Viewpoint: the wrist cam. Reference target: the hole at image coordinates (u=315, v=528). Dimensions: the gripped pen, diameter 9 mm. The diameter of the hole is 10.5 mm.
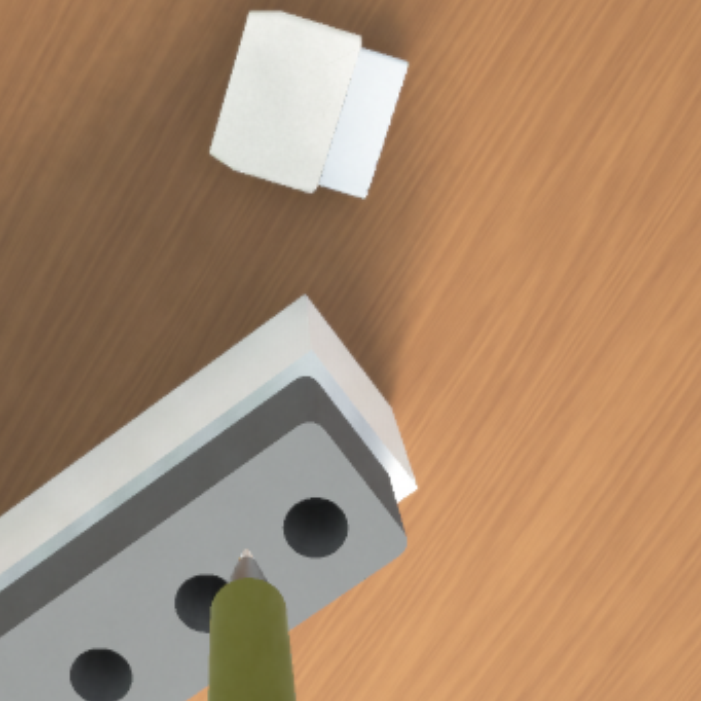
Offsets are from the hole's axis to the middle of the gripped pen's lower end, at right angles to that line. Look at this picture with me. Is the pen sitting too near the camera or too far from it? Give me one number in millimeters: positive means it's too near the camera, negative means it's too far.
+10.5 mm
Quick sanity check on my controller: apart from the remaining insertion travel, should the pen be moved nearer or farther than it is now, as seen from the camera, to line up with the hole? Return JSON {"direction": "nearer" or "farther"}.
{"direction": "farther"}
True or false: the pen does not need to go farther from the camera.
False
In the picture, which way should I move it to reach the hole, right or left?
right
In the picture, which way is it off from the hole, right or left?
left
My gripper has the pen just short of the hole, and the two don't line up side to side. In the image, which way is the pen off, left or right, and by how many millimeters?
Left, 10.1 mm
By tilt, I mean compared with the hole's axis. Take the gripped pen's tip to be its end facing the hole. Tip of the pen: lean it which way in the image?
Right
